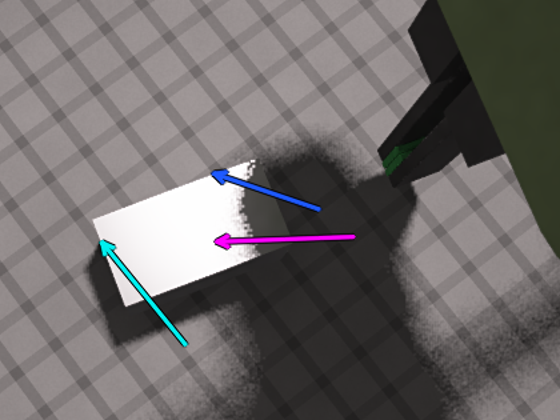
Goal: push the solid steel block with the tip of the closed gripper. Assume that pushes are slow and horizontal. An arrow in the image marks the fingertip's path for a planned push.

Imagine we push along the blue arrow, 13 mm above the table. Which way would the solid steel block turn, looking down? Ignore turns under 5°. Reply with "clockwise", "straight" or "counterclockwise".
counterclockwise
